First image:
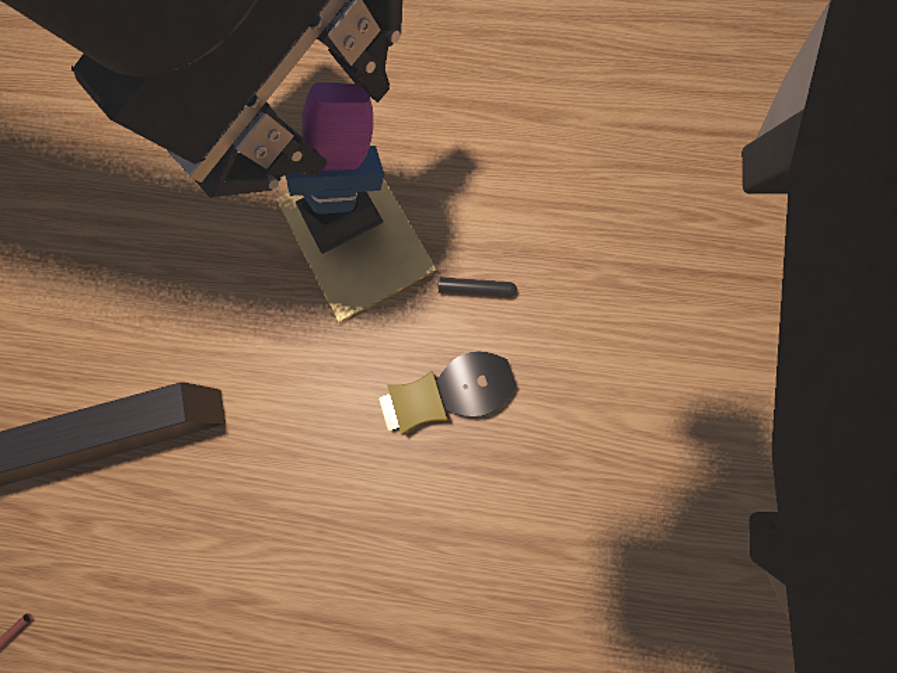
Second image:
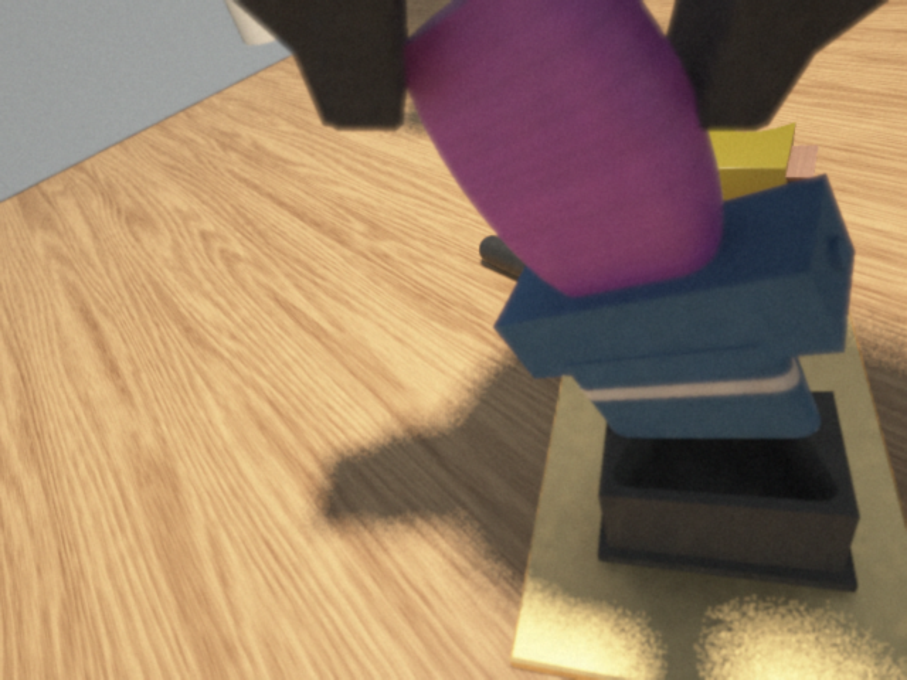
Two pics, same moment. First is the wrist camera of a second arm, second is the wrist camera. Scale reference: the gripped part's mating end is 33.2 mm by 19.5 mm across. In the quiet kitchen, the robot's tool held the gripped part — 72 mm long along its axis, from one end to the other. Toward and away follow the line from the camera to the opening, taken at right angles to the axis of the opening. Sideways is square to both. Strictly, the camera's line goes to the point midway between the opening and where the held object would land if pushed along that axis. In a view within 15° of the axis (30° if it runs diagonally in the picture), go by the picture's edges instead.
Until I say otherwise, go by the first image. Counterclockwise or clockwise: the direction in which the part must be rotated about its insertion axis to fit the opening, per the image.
counterclockwise
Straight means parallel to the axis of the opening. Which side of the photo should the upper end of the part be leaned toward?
The left.
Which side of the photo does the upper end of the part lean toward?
The right.
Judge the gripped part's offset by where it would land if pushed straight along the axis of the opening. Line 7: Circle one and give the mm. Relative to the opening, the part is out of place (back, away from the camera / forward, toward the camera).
Forward, toward the camera, 3.1 mm
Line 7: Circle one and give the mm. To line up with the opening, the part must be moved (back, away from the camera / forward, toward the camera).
Back, away from the camera, 3.1 mm
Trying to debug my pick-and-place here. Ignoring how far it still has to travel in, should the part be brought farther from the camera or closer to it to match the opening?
Farther
